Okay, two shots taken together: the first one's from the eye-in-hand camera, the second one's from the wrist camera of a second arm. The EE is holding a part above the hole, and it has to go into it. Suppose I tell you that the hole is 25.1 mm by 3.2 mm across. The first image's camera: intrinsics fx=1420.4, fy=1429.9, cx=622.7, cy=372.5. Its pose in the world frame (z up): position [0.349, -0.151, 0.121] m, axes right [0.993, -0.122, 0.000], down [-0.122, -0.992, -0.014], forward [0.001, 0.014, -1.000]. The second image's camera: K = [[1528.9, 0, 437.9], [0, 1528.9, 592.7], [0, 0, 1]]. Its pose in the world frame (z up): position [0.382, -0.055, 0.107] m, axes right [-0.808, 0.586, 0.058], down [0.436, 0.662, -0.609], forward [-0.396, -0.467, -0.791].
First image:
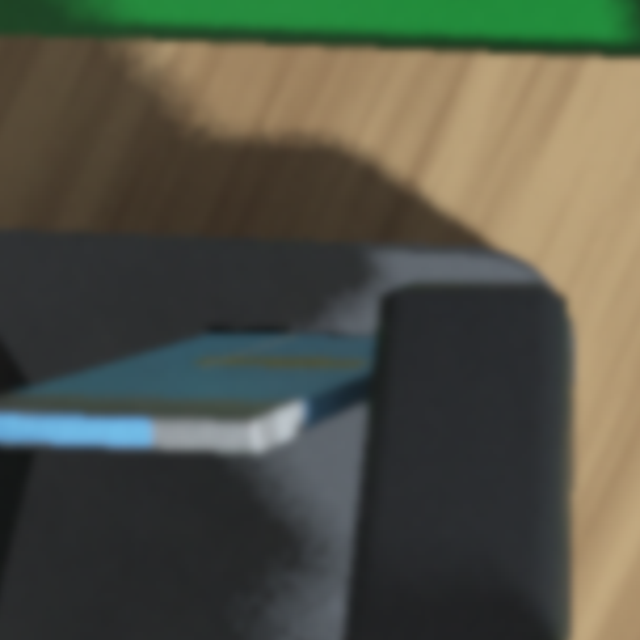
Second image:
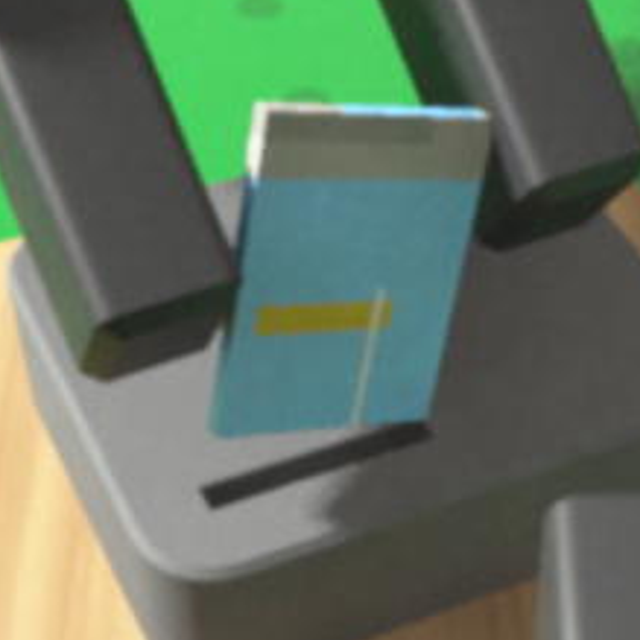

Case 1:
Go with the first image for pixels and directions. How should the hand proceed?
Tilt the part's back end 17° right and 12° up in the image, pivoting on its leading end. Roll it 3° clockwise, as seen from its back end. Then slide it straight in.
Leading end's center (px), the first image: (330, 347)
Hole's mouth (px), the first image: (342, 349)
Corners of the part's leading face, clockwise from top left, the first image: (210, 334), (454, 336), (456, 361), (213, 357)
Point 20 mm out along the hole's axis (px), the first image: (292, 341)
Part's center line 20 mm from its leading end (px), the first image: (201, 394)
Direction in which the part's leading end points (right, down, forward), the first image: [0.29, -0.19, 0.94]
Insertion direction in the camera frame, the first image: [0.00, 0.01, 1.00]
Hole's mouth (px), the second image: (320, 461)
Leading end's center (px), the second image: (320, 424)
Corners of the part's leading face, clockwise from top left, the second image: (207, 429), (415, 410), (425, 420), (216, 440)
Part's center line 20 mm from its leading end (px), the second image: (356, 236)
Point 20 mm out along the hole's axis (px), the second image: (319, 315)
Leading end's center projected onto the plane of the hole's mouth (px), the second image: (320, 461)
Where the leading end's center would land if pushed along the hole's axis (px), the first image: (342, 349)
